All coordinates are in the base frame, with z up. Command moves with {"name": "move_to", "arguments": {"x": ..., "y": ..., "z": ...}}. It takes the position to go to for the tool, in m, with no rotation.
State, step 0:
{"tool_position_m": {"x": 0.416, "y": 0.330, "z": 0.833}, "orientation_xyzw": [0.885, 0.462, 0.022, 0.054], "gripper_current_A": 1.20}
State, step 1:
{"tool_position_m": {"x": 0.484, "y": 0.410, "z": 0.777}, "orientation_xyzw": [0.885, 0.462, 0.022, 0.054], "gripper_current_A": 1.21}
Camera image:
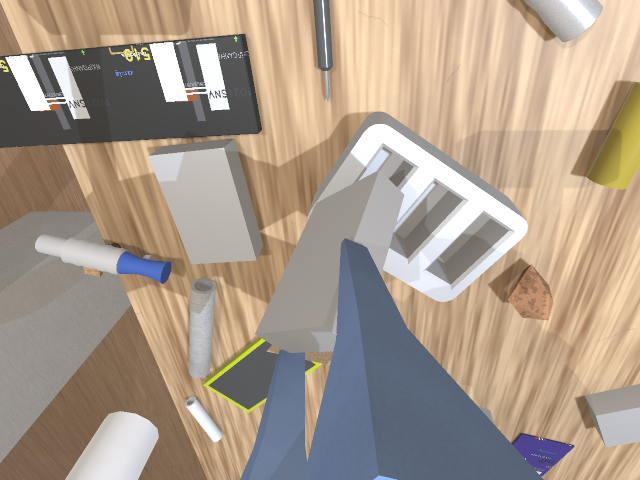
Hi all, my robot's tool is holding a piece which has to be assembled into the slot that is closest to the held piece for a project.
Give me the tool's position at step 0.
{"x": 0.416, "y": 0.330, "z": 0.833}
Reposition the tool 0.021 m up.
{"name": "move_to", "arguments": {"x": 0.484, "y": 0.410, "z": 0.798}}
